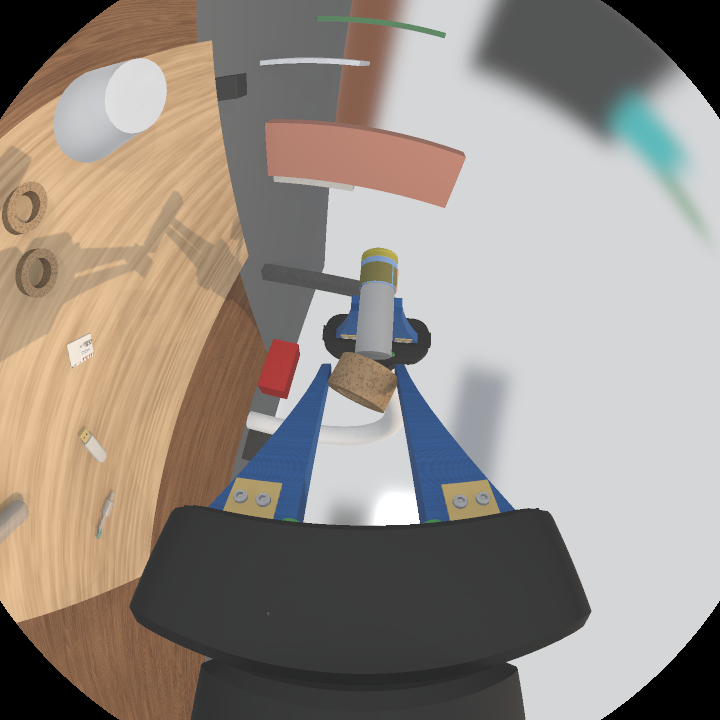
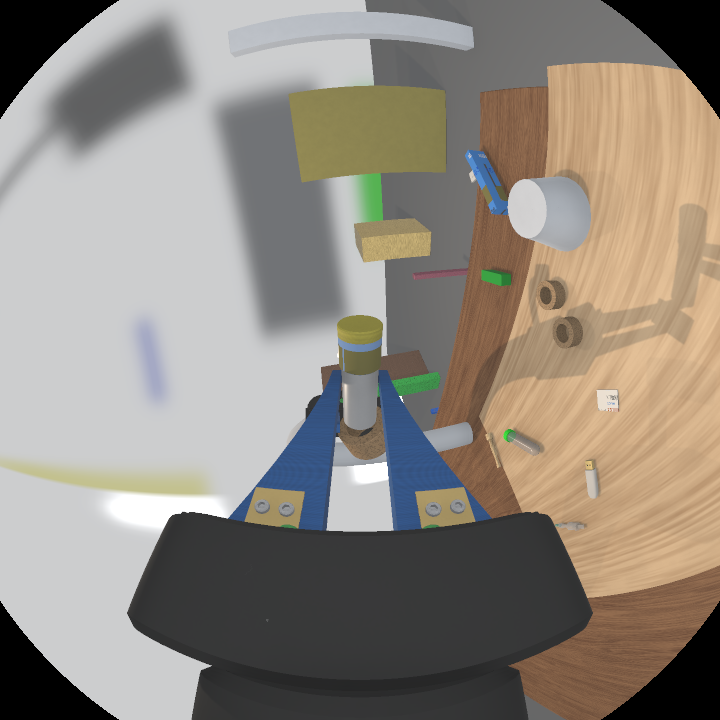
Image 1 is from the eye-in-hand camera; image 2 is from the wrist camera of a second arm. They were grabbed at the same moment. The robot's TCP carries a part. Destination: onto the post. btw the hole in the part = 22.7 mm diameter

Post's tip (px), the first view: [373, 355]
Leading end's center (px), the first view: [370, 368]
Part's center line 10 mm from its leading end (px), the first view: [362, 383]
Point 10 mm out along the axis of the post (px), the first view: [371, 371]
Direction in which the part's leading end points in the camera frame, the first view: [0.45, -0.86, 0.25]
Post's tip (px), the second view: [360, 418]
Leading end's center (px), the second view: [361, 423]
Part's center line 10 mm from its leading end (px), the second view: [366, 431]
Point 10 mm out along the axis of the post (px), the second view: [360, 428]
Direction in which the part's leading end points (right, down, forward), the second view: [-0.37, -0.75, -0.55]
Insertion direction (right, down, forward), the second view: [0.00, -0.86, -0.51]
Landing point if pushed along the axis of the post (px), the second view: [361, 415]
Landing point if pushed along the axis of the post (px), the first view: [371, 354]
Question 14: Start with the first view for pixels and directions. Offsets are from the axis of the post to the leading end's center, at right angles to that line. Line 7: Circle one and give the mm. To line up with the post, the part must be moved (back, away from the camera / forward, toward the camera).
Back, away from the camera, 3 mm
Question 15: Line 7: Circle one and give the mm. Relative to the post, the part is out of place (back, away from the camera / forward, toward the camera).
Forward, toward the camera, 3 mm
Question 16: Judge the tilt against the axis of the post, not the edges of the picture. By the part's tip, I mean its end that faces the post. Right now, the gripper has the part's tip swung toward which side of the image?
Right
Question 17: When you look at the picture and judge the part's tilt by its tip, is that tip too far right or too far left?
The tip is too far right.
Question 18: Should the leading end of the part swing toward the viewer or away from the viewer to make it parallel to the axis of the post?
Toward
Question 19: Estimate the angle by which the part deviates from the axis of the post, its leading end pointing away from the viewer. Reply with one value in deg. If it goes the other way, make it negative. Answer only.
5
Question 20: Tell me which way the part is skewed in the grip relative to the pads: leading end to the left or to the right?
Right
